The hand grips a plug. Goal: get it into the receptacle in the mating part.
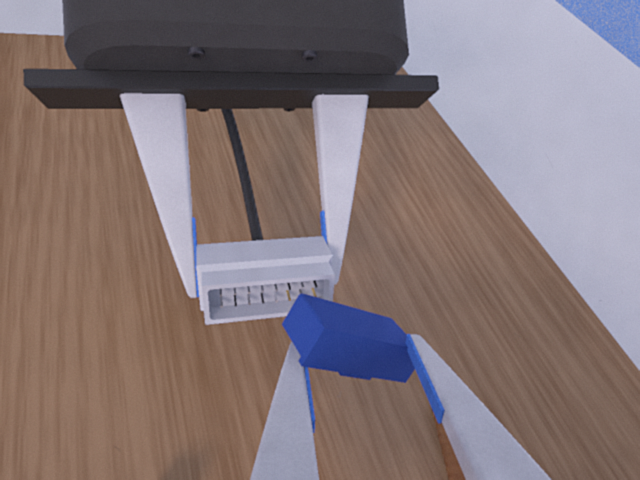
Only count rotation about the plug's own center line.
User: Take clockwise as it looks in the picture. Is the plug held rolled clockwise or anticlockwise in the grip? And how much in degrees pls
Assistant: Clockwise, 29 degrees
